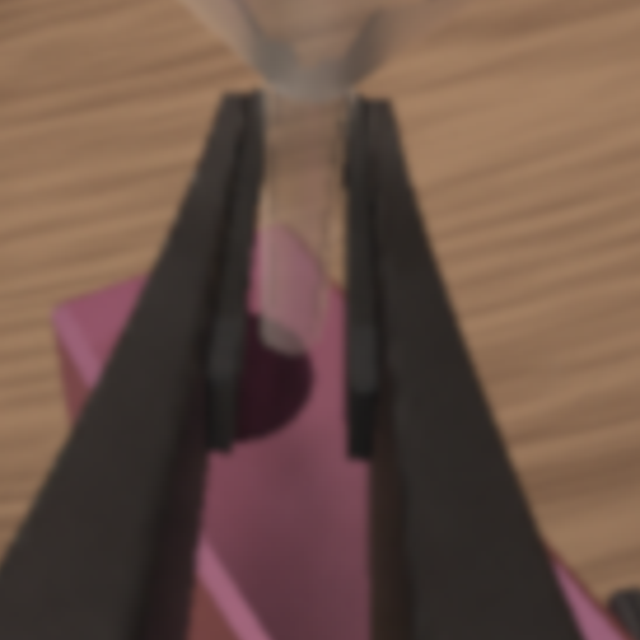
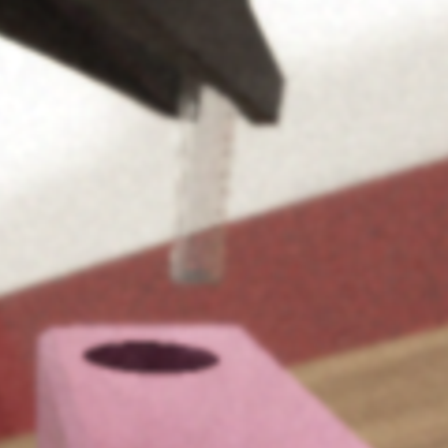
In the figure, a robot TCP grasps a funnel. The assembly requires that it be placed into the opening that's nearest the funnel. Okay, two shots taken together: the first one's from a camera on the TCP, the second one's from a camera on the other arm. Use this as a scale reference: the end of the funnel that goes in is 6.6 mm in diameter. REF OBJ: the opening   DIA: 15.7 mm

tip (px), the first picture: x=291, y=328
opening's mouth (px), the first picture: x=228, y=374
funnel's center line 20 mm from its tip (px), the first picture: x=304, y=165
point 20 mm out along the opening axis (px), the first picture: x=228, y=231
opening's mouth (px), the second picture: x=150, y=356
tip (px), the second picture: x=195, y=279
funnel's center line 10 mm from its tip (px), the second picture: x=202, y=186
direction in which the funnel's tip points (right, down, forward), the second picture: [-0.08, 0.96, 0.26]
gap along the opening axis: 10 mm
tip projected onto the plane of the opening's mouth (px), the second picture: x=191, y=366
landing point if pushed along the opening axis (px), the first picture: x=288, y=392
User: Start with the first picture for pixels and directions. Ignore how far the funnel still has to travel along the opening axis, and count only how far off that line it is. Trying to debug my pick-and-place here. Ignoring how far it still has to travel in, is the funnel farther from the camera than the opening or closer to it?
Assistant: Closer
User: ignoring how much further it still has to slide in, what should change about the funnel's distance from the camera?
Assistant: make it farther
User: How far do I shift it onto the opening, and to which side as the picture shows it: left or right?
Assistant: 5 mm to the left
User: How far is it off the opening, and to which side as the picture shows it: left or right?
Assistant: 5 mm to the right
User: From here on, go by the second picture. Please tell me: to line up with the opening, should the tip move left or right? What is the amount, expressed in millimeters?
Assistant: left, 5 mm
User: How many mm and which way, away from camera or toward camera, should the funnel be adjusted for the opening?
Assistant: 3 mm away from the camera.
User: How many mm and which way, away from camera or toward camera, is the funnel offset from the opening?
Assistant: 3 mm toward the camera.
